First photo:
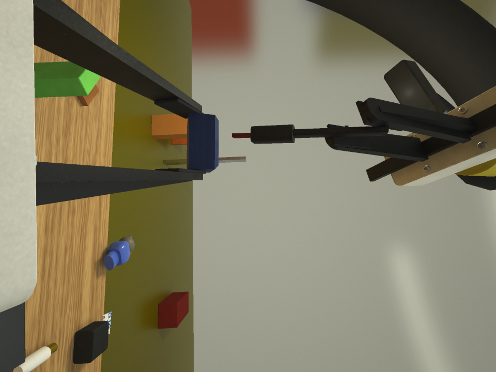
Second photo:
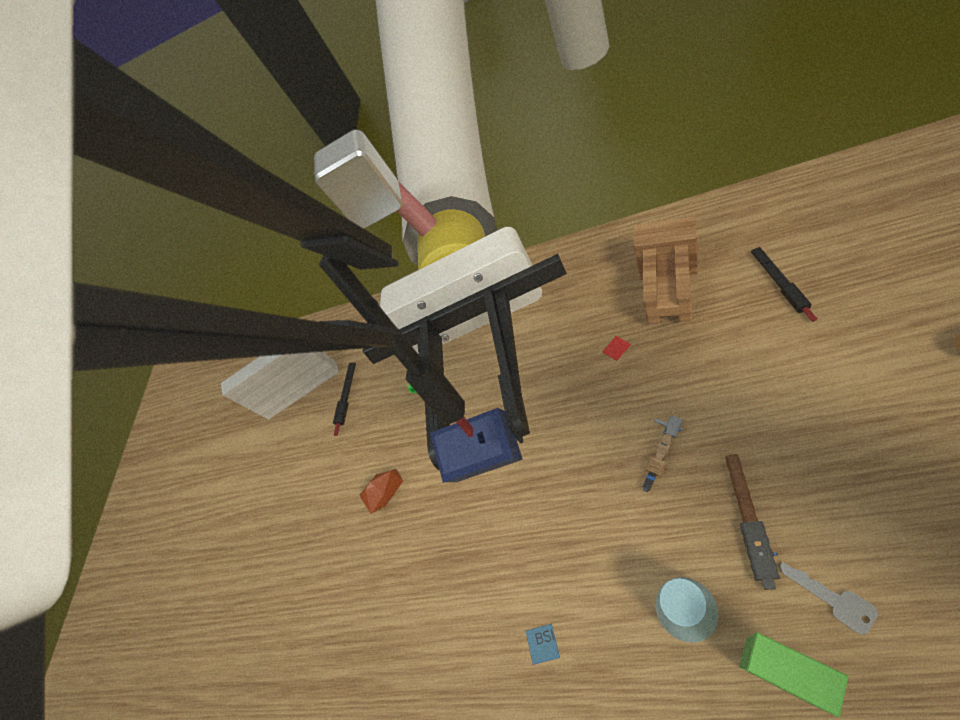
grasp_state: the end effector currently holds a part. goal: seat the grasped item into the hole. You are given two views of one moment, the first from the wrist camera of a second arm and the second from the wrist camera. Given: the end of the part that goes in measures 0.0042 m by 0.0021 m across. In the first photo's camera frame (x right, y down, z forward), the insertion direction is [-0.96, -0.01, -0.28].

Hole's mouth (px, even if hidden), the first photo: [216, 135]
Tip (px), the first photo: [233, 135]
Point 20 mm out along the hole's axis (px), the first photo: [250, 137]
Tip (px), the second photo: [471, 433]
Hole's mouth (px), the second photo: [480, 438]
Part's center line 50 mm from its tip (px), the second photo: [390, 334]
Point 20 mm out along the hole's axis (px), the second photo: [460, 433]
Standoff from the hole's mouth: 9.2 mm
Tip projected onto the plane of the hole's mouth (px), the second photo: [480, 435]
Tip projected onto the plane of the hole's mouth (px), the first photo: [217, 134]
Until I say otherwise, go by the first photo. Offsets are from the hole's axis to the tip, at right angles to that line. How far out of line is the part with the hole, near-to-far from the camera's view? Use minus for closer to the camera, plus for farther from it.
-1.0 mm
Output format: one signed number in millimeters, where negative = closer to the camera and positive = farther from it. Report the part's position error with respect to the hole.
-1.0
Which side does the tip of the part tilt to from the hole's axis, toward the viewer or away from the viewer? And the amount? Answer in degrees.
Away, 34°
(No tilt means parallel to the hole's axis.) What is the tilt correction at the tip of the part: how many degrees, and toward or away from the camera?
34° toward the camera
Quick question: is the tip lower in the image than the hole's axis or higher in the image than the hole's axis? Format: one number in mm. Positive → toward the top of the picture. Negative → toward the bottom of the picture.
0.3
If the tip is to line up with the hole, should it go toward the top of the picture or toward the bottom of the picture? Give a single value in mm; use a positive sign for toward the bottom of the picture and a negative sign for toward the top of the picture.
0.3
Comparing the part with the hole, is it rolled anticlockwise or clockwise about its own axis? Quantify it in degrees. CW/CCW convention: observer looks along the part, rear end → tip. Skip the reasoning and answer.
Clockwise, 1°
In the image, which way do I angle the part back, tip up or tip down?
Tip up
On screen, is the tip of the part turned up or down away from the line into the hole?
down
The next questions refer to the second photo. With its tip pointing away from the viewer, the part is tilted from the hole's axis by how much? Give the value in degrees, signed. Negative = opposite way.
-21
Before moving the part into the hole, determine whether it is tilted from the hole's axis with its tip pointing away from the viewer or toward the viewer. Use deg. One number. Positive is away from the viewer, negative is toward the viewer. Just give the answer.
-21
